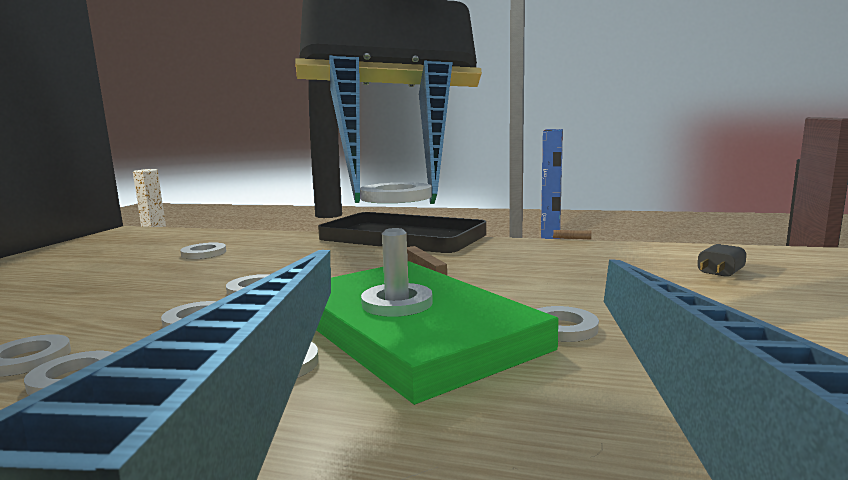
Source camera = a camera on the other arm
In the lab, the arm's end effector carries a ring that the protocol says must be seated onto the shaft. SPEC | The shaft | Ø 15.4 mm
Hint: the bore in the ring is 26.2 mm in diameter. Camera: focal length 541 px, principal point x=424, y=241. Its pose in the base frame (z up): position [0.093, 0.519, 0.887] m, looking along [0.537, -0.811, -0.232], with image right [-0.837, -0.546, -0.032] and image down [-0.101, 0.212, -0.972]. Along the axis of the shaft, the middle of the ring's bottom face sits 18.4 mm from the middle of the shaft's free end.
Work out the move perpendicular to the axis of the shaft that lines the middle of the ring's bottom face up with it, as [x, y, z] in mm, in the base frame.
[-5.1, 10.6, 0.0]

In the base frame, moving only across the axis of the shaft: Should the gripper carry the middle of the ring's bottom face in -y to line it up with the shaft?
no

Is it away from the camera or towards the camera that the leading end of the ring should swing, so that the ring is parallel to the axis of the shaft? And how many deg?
0°

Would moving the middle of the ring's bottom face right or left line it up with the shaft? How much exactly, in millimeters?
left, 2 mm

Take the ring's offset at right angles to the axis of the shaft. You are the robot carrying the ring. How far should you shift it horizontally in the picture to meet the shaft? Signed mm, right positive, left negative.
-2 mm

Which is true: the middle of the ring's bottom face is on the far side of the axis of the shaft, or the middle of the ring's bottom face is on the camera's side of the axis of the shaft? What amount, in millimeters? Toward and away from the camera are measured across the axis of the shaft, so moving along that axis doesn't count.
Unclear from this view: probably between 6 mm to the far side and 18 mm to the far side. I'd look again from closer, or from another side.

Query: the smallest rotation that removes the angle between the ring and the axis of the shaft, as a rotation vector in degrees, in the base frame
[0, 0, 0]

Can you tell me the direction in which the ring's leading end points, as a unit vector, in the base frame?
[0.00, 0.00, -1.00]

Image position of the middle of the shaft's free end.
x=393, y=230

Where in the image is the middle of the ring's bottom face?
x=396, y=197

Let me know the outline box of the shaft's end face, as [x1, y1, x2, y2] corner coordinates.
[384, 228, 402, 231]

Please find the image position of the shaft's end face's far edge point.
x=393, y=228

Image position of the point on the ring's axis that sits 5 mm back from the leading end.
x=395, y=189

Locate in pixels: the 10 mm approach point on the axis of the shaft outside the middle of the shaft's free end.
x=393, y=214

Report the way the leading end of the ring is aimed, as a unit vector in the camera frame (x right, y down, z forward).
[0.03, 0.97, 0.23]

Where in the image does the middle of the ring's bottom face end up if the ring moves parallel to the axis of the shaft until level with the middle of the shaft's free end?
x=397, y=226
